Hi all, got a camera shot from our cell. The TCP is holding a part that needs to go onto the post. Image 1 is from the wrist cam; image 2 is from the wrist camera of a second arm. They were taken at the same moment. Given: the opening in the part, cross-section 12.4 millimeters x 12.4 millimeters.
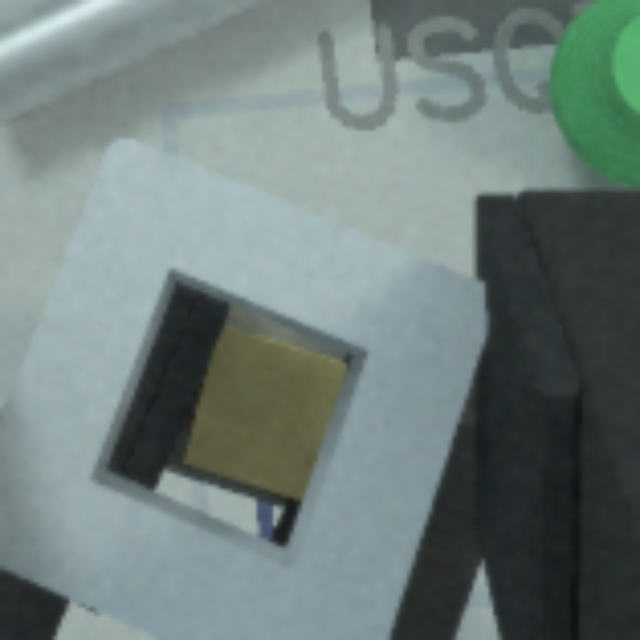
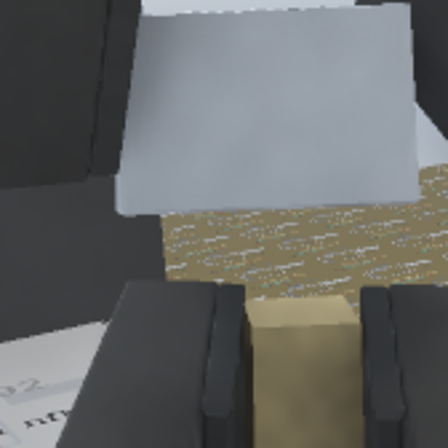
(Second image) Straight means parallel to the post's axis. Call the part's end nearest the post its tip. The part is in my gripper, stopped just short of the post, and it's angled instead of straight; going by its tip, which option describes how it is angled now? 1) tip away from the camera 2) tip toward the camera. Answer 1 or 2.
2
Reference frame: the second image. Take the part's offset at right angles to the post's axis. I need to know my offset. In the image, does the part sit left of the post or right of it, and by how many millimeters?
Left of it, 2.6 mm
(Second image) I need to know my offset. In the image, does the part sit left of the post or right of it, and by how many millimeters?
Left of it, 2.6 mm
